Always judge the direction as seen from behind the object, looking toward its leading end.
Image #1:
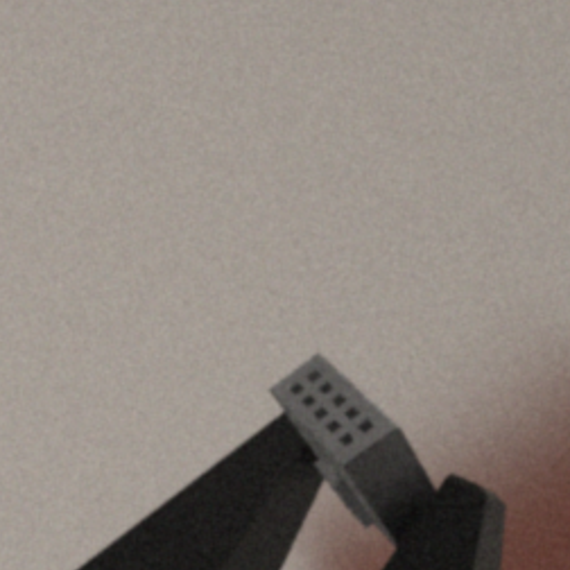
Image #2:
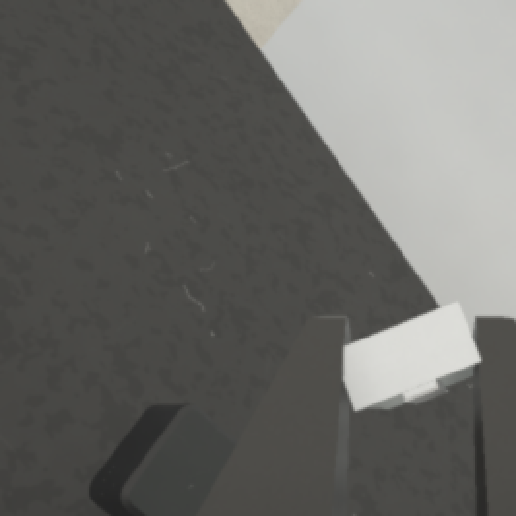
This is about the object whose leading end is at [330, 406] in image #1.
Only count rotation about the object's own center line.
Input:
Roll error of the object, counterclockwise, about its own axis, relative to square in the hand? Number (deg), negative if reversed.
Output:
21
